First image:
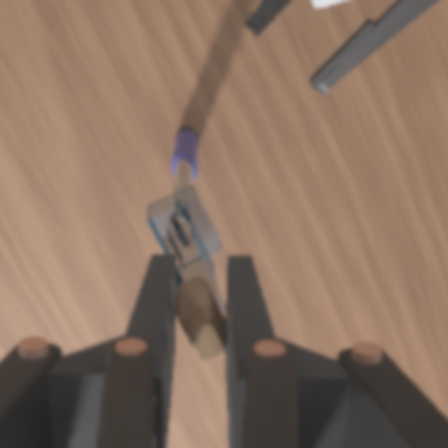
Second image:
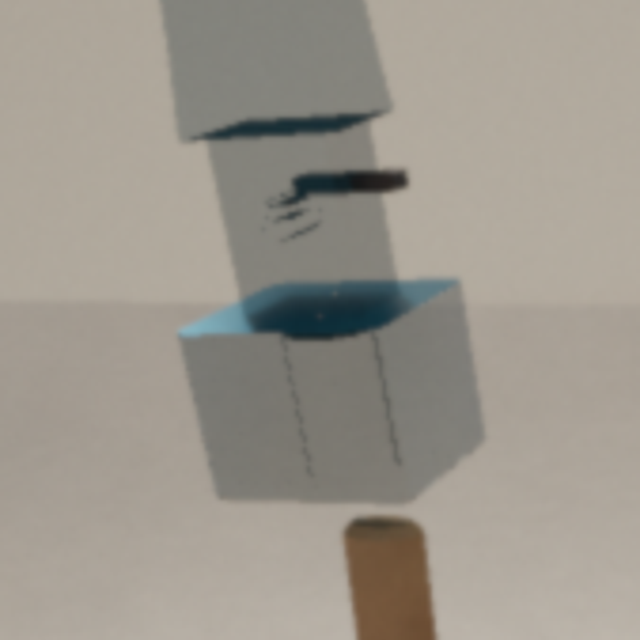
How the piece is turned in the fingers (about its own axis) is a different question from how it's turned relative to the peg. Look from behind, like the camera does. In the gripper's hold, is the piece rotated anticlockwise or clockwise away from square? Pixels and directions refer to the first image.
It's rotated anticlockwise by 26 degrees.

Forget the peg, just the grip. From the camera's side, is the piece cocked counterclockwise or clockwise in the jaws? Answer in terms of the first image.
counterclockwise

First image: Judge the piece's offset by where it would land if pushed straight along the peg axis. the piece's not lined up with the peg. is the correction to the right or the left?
to the left

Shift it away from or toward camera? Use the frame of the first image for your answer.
Toward

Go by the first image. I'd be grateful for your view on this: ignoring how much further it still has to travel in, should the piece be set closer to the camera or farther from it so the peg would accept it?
closer

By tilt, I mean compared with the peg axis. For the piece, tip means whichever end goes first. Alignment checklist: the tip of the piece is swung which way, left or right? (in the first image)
left

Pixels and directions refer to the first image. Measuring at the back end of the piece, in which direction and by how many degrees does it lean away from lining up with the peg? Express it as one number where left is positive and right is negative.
-5°
